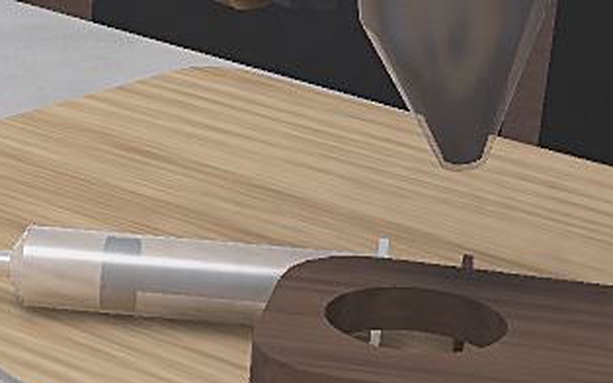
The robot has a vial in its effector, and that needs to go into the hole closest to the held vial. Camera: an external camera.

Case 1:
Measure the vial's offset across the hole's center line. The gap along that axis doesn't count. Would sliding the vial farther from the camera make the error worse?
Yes
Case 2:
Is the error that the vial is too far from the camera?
Yes
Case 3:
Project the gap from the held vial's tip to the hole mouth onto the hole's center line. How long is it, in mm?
22.5 mm
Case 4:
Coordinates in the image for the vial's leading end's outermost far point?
[463, 152]
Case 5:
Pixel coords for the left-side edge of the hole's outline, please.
[324, 309]
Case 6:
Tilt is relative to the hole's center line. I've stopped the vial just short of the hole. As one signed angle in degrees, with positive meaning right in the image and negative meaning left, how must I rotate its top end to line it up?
9.5°
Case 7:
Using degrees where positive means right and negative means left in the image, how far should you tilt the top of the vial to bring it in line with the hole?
9.5°
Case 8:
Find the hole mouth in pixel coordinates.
[415, 318]
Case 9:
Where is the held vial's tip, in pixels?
[463, 161]
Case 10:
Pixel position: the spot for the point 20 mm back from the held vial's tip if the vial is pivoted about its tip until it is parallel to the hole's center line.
[481, 19]
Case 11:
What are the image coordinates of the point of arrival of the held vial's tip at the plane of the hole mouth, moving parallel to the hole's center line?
[443, 313]
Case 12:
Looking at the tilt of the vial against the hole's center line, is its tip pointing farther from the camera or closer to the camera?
Farther
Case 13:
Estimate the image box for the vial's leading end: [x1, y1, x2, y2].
[440, 152, 486, 171]
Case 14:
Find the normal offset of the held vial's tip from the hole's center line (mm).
5.1 mm
